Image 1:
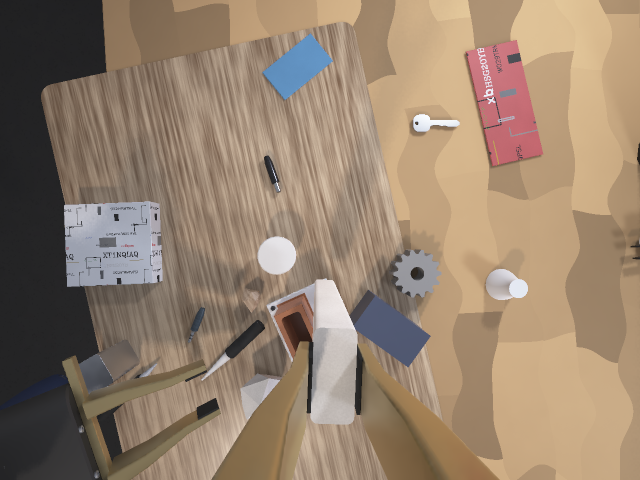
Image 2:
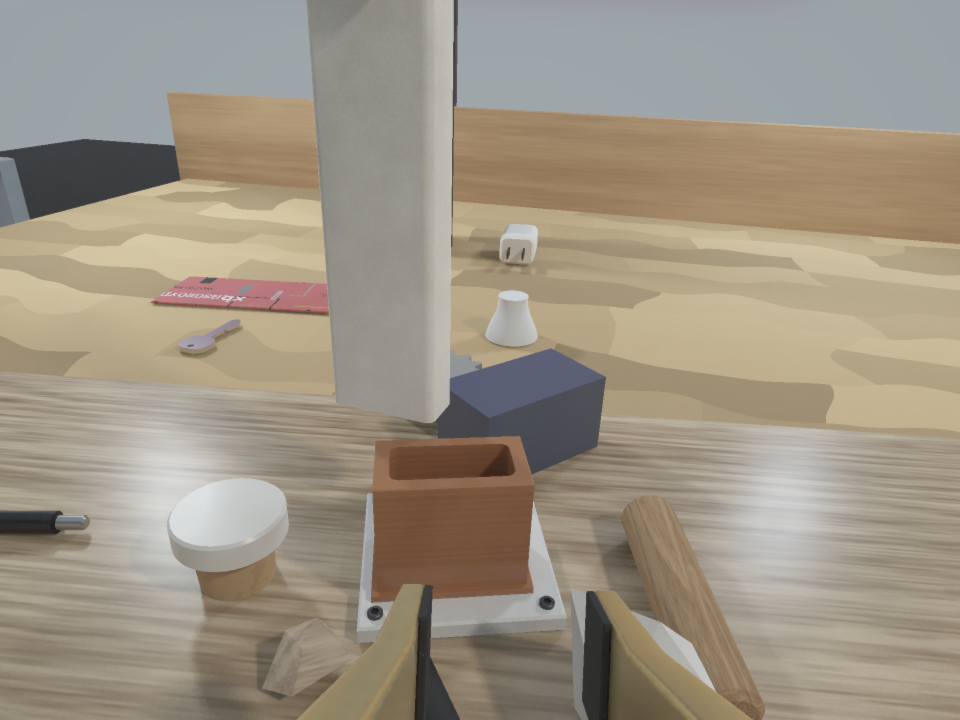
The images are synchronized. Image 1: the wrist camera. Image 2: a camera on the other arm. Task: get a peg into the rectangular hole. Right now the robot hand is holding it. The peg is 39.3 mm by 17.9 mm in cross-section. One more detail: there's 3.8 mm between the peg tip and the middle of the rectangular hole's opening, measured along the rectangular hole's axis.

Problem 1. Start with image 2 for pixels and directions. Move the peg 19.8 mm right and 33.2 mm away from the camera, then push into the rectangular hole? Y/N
No. That move goes the wrong way. Turn the peg 26° counterclockwise, as seen from its tail end. Move the peg 19.8 mm right and 33.2 mm toward the camera. Then push it straight in.
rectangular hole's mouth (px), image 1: (298, 334)
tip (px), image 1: (323, 301)
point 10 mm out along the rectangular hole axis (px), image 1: (298, 338)
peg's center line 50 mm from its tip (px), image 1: (325, 315)
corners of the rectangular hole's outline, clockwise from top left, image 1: (280, 318), (299, 310), (316, 350), (298, 358)
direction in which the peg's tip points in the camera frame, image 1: [-0.02, 0.00, 1.00]
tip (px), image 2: (392, 401)
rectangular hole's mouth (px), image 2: (451, 461)
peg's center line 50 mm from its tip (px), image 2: (388, 269)
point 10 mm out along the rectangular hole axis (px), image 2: (451, 434)
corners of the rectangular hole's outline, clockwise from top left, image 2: (389, 447), (508, 443), (517, 475), (388, 480)
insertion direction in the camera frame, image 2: [-0.03, 0.90, 0.43]
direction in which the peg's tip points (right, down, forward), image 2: [-0.03, 0.90, 0.43]
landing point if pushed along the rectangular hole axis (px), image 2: (392, 411)
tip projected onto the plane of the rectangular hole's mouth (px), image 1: (323, 300)
